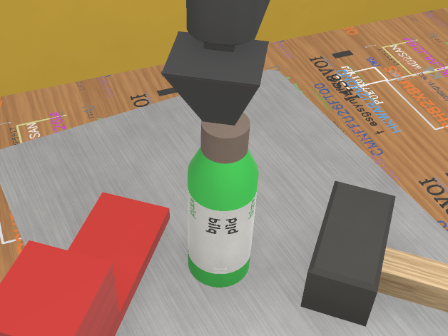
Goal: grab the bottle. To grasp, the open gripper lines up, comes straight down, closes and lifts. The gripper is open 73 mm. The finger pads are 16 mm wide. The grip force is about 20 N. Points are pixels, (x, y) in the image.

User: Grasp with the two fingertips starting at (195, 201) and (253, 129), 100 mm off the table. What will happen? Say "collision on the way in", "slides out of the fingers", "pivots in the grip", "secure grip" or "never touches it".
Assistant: secure grip
